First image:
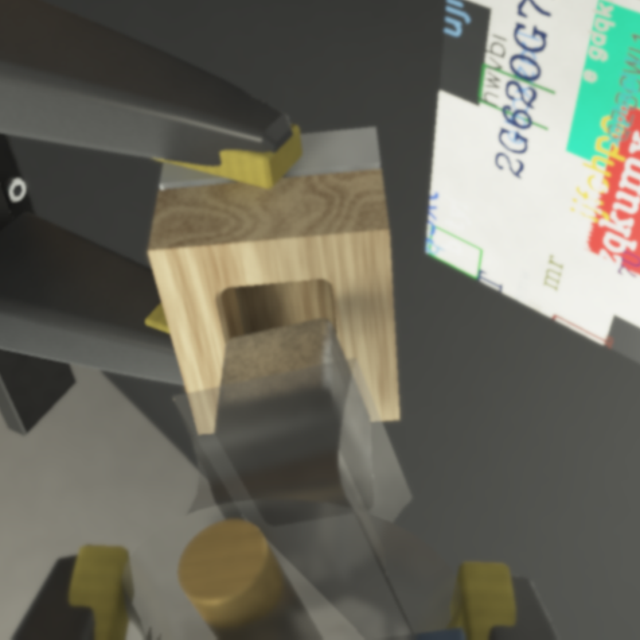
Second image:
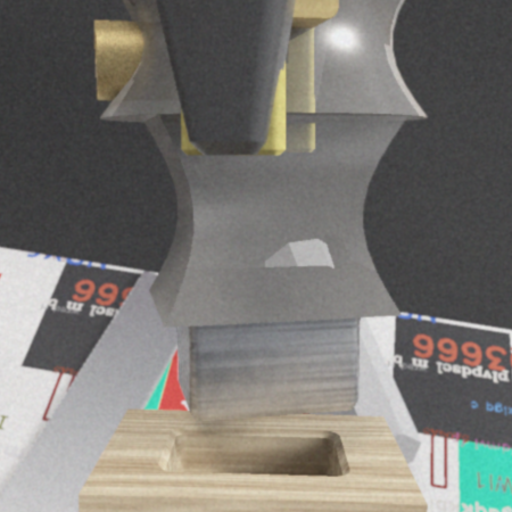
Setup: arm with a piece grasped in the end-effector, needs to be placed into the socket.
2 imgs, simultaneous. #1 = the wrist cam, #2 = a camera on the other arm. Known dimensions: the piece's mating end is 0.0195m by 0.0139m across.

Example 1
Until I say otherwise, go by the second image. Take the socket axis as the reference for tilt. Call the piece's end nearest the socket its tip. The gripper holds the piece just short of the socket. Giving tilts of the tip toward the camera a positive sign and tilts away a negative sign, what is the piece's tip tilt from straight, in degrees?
-2°
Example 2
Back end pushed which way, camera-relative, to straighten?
Away from the camera.
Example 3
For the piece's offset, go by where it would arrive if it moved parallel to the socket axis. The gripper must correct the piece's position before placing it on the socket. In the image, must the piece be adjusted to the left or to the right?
To the left
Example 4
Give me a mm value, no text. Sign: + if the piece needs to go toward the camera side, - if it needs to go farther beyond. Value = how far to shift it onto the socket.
2.0
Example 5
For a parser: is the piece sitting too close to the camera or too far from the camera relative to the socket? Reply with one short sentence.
It is too far from the camera.
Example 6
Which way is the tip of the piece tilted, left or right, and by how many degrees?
Right, 2 degrees
